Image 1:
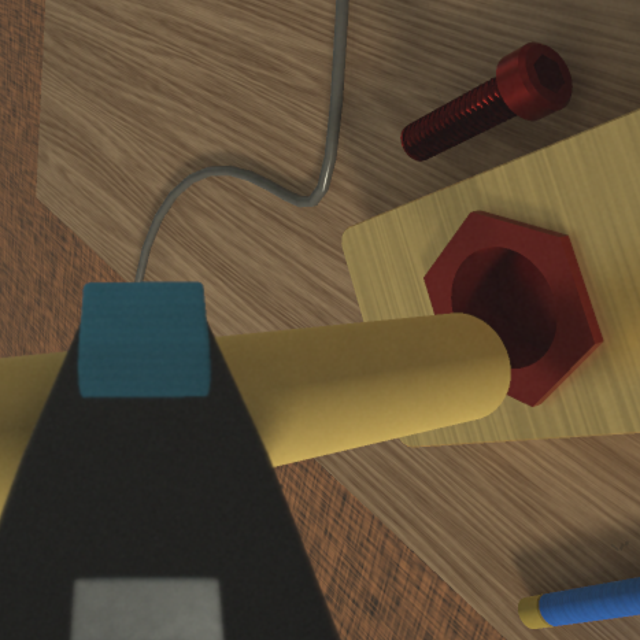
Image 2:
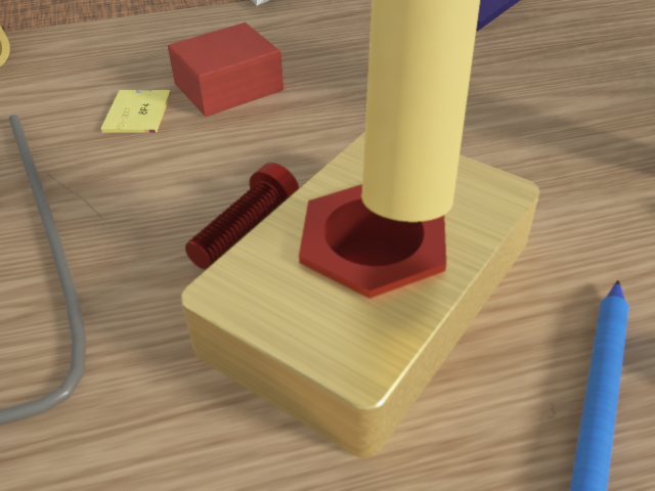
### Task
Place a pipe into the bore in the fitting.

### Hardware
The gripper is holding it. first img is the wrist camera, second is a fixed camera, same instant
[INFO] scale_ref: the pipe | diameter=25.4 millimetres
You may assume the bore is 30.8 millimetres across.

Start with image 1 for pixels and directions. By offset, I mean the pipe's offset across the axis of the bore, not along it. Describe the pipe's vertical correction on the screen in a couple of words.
Move it up
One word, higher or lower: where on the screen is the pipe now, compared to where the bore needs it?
lower
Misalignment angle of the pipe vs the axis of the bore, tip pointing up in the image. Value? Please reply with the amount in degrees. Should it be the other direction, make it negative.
-4
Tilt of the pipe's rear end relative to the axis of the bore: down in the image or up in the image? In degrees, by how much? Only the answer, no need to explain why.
Up, 4 degrees
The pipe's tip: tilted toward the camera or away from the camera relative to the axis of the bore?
Away
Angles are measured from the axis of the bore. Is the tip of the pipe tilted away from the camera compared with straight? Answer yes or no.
yes
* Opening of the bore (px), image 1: (500, 307)
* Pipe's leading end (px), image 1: (460, 366)
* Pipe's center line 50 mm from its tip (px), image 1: (320, 389)
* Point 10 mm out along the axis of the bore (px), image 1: (473, 314)
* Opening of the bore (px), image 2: (373, 230)
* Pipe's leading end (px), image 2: (407, 198)
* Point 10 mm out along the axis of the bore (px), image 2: (375, 205)
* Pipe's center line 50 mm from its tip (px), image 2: (423, 15)
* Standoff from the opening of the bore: 0.019 m
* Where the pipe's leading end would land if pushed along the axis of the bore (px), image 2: (403, 245)
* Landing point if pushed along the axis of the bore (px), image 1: (511, 350)
